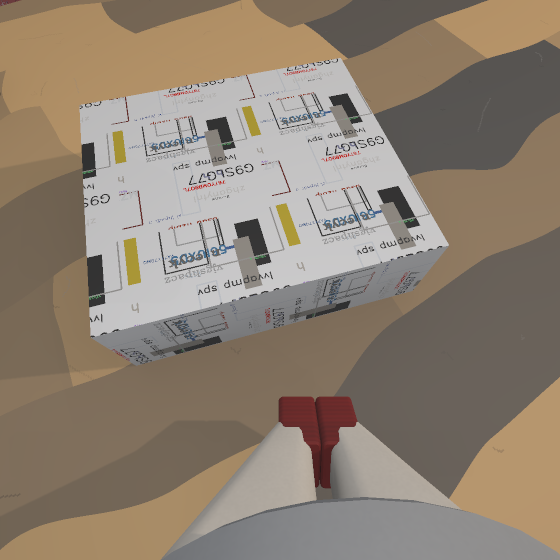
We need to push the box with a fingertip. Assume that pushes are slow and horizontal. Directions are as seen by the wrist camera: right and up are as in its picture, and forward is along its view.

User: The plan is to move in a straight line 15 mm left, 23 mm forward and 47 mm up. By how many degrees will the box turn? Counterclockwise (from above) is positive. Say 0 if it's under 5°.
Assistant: 0

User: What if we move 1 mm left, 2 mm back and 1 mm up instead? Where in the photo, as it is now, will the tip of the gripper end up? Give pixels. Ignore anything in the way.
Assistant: (313, 415)

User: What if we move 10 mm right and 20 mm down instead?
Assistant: (348, 484)
